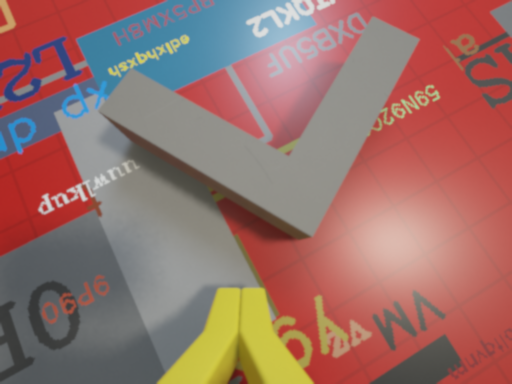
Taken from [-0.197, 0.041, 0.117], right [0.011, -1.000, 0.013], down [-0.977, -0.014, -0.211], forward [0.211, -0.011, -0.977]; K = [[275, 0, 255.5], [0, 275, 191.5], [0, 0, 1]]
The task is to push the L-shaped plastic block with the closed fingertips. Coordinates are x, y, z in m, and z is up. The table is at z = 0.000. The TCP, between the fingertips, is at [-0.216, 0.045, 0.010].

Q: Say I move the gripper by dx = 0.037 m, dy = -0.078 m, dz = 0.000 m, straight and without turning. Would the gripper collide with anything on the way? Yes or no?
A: No

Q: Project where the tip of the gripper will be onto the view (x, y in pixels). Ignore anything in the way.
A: [439, 204]

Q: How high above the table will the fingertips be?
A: 0.010 m
